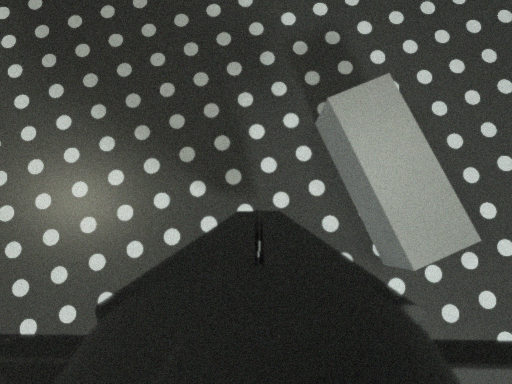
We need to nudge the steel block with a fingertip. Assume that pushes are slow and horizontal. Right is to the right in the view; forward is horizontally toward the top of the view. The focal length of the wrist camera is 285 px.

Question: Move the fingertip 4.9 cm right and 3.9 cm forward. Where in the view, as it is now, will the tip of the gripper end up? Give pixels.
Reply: (372, 136)

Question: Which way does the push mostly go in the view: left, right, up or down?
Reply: right

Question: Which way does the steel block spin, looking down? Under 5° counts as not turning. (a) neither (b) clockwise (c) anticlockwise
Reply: b
